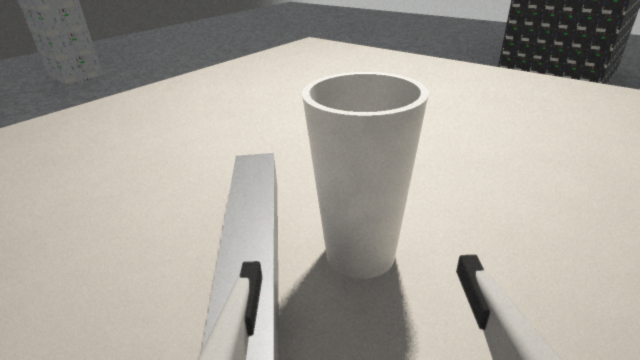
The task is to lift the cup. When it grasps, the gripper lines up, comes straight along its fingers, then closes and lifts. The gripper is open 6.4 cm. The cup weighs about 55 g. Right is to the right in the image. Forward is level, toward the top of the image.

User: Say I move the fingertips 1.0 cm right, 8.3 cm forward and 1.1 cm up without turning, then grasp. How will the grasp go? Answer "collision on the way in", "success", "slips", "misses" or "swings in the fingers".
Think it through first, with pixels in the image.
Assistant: Open fingertips: (300, 130) and (432, 125)
Their height above the table: 9.0 cm
Way in: clear.
The fingers overlap it by 2.0 cm from their tips.
Width at the pads: 5.4 cm
Once gripped, the pads press on it about 20° from head-on.
Weight: about 55 g
Center of mass: (362, 183)
The pads can hold that.
Answer: success
